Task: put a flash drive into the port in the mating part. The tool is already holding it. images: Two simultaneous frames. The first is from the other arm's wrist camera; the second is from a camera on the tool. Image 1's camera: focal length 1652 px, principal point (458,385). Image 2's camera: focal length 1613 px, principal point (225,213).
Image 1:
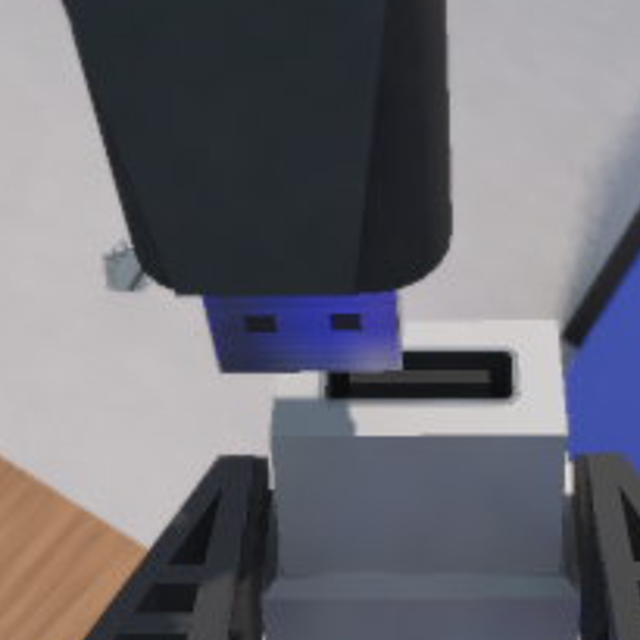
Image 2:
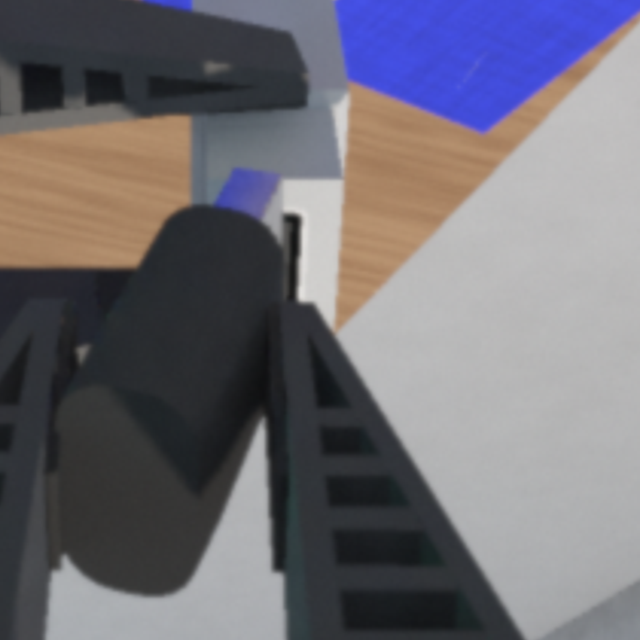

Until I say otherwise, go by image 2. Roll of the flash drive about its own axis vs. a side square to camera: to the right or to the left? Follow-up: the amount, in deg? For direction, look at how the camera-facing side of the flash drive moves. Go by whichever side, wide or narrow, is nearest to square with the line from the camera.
20.4° left
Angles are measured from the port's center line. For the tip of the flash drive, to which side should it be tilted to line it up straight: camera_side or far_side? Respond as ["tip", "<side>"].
["tip", "camera_side"]
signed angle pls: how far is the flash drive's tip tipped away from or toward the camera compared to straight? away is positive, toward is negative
+2.6°
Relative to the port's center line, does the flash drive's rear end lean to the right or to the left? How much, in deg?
15.6° left
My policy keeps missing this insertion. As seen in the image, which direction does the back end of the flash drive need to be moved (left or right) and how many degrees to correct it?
Right, 15.6 degrees
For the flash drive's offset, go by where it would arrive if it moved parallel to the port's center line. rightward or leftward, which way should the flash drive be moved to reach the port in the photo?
rightward
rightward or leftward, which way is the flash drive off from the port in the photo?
leftward
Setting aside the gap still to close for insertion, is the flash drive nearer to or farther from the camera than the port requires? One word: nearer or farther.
nearer
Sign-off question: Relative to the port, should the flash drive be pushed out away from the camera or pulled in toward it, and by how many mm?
Out away from the camera, 7.1 mm
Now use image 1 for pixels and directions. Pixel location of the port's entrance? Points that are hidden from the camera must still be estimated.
(419,375)
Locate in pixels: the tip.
(312,346)
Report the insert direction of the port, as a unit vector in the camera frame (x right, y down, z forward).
[0.00, 0.76, 0.65]
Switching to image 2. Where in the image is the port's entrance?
(271,271)
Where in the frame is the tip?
(256,230)
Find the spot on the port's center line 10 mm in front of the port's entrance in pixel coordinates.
(276,336)
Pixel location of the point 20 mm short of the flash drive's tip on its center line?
(193,360)
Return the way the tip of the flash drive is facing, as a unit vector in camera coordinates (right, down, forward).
[0.26, -0.49, 0.83]
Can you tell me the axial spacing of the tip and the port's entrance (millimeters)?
4.0
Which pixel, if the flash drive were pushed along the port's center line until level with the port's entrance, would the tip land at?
(255,205)
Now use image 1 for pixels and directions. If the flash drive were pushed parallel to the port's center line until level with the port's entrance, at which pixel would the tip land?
(315,392)
